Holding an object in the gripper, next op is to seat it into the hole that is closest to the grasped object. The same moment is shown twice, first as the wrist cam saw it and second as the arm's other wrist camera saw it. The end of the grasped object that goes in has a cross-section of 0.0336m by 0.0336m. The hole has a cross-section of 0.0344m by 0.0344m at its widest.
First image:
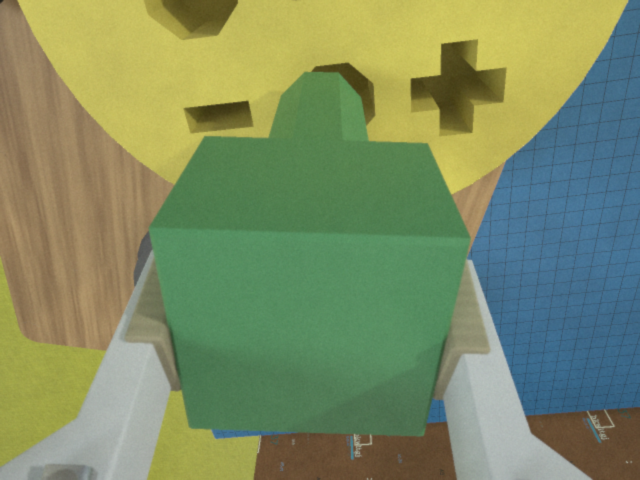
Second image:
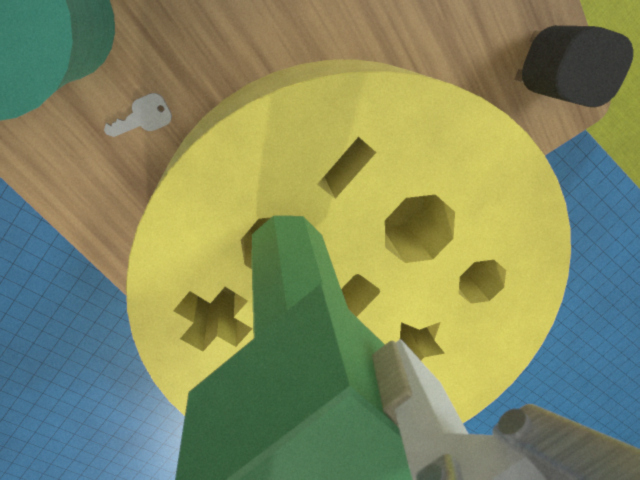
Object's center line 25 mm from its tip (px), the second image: (291, 272)
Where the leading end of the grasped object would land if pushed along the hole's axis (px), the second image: (285, 239)
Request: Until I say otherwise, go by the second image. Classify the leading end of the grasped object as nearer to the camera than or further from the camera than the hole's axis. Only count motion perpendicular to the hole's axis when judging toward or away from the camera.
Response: Nearer
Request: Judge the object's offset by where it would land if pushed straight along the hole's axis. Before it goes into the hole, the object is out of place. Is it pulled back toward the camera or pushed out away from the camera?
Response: Pulled back
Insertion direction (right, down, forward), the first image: [0.02, -0.55, 0.84]
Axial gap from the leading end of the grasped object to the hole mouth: 10.2 mm
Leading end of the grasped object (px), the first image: (320, 112)
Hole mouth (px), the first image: (335, 104)
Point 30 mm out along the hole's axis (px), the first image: (336, 127)
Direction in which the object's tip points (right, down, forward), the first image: [0.02, -0.55, 0.84]
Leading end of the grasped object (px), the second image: (286, 247)
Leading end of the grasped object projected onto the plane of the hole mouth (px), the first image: (320, 105)
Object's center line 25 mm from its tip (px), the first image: (319, 133)
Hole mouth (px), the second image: (276, 248)
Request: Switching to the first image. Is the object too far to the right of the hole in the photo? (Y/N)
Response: N
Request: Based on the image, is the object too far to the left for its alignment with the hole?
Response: Yes
